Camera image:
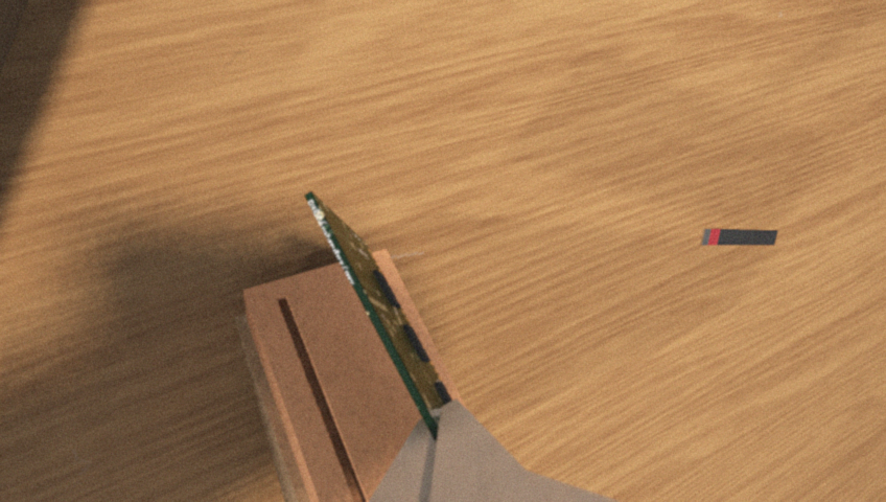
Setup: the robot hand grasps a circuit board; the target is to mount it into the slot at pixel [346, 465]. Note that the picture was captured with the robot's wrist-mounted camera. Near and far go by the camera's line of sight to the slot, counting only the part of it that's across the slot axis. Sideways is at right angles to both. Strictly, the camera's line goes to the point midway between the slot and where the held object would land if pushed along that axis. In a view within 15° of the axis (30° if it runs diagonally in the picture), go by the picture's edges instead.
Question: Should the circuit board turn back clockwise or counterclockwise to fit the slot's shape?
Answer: clockwise
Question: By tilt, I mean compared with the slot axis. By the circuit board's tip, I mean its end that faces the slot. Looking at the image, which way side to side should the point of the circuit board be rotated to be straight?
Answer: Left
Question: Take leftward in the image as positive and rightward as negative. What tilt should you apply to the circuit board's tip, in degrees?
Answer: 8°
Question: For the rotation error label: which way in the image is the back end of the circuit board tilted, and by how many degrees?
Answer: Left, 8°
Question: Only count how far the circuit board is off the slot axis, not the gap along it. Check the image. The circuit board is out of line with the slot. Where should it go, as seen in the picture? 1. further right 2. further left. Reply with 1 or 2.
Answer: 2
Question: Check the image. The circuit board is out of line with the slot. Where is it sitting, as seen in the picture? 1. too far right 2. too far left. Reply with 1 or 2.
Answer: 1
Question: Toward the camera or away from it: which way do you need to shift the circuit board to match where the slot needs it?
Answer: Toward
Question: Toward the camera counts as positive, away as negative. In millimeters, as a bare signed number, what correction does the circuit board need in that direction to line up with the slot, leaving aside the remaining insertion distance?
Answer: 19
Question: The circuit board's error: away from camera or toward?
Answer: Away from the camera.
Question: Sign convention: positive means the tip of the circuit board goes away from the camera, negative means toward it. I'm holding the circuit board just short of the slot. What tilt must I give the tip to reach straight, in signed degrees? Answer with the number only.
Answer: -28
